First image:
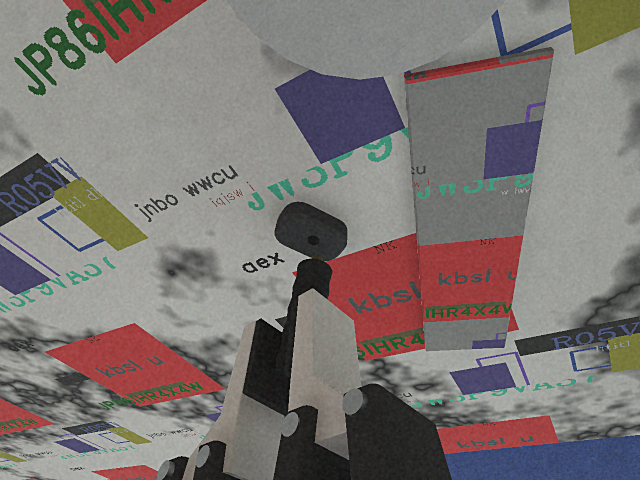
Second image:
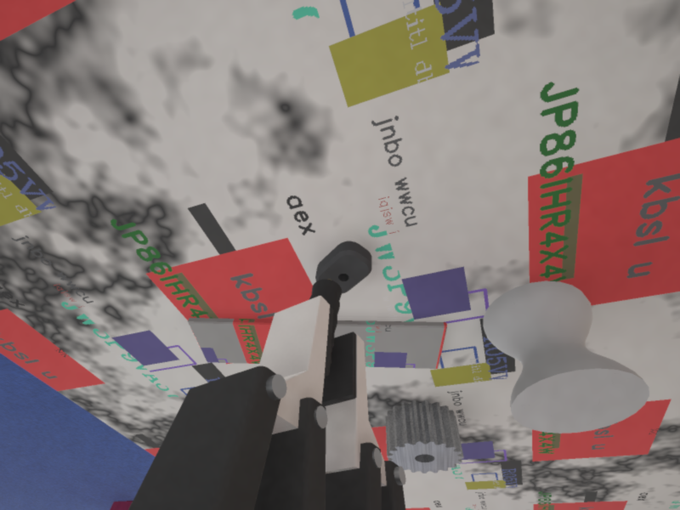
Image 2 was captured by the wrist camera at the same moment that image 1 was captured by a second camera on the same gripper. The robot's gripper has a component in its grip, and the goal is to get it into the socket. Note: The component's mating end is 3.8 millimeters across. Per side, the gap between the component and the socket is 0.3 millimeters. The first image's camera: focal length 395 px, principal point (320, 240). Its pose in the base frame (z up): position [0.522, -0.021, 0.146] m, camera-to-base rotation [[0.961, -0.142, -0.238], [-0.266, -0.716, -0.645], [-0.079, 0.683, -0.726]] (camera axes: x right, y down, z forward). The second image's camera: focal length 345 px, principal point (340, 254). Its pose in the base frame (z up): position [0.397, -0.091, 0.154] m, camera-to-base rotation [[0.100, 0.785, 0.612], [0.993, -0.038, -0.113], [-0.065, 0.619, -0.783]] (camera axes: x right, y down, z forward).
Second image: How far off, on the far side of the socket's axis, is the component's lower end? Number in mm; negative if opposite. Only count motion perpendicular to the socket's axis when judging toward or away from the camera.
0.9
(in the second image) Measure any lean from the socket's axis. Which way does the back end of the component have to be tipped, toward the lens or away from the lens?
Away from the lens
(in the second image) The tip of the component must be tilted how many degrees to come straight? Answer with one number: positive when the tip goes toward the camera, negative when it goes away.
+3.5°
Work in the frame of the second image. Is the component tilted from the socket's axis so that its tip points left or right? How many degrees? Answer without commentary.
right, 2.6°
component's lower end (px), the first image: (316, 258)
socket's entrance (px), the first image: (313, 240)
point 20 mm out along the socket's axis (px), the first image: (307, 286)
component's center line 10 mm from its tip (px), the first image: (312, 282)
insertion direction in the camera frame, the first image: [0.08, -0.68, 0.73]
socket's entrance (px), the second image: (343, 277)
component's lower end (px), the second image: (328, 282)
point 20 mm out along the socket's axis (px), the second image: (340, 315)
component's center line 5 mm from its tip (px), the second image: (327, 290)
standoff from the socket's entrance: 2.9 mm
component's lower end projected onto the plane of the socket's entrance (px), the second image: (329, 277)
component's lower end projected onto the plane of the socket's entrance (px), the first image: (317, 252)
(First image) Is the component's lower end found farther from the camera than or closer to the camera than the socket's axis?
farther
